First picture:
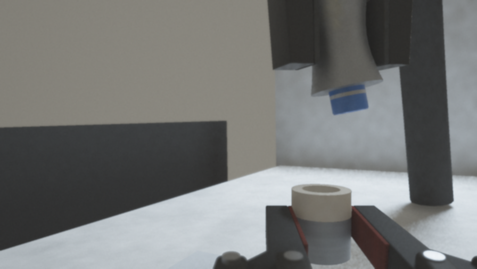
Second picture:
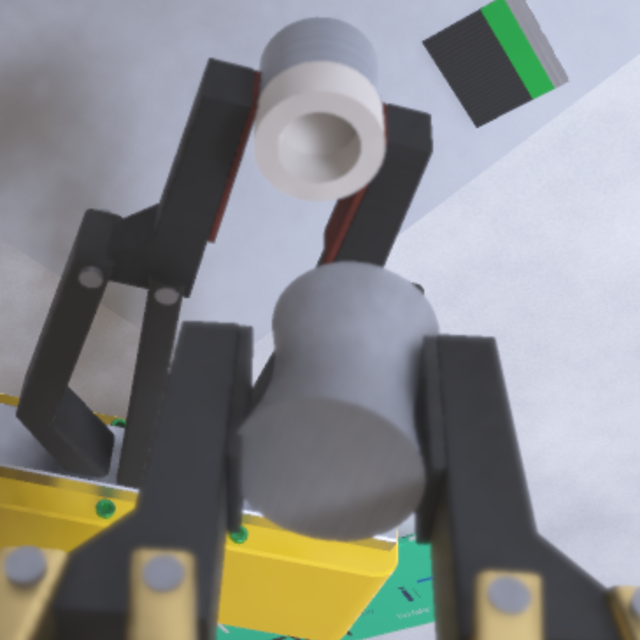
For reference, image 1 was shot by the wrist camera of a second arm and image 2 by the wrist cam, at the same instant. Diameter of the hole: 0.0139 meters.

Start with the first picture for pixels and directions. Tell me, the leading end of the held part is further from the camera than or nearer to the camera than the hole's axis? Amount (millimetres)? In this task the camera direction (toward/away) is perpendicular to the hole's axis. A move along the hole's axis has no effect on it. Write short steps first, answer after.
The first picture: leading end at (350, 111), hole at (321, 188)
The second picture: leading end at (361, 301), hole at (319, 148)
Let g be the gap along the axis, d the offset away from the first picture's camera, and s the offset to the right in the first picture
s ≈ 9.9 mm
In the first picture it looks 26.7 mm out along the axis: 0.98 g + 0.19 d - 0.01 s = 26.7
In the second picture it looks 22.9 mm out along the axis: 0.56 g - 0.7 d + 0.44 s = 22.9
Solving: g = 28.1 mm, d = -4.0 mm
Final answer: Nearer, 4.0 mm

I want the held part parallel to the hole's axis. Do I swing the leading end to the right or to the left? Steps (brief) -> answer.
Leading end at (350, 111)
30 mm back along its center line: (334, 27)
If it were straight, that would be at (351, 23)
The difference has a component of 17.5 px to the left
At about 3.02 px/mm, that's 17.5 / 3.02 = 5.8 mm
Its rear end leans asin(5.8 / 30) = 11° that way, so its leading end points to the right
Final answer: Left

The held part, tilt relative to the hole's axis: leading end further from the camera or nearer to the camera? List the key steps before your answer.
If it were straight, the held part would be seen about 91° from end-on
It's seen about 92° from end-on
Its rear end leans 92 - 91 = 1° further from the camera, so its leading end points nearer to the camera
Final answer: Nearer

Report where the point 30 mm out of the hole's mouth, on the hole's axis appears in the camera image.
(321, 106)

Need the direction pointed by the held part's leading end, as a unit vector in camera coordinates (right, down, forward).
[0.18, 0.98, -0.03]

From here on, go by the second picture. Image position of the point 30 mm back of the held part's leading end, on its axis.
(334, 432)

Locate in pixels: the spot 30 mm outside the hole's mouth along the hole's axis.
(319, 267)

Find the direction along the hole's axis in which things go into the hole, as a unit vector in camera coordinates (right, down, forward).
[0.04, -0.71, 0.71]

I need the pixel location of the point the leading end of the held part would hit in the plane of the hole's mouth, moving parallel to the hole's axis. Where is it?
(356, 190)

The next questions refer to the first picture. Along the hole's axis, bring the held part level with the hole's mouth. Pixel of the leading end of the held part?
(349, 192)

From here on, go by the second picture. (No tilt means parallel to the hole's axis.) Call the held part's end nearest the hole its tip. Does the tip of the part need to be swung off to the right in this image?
No.

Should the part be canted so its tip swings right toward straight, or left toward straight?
Left
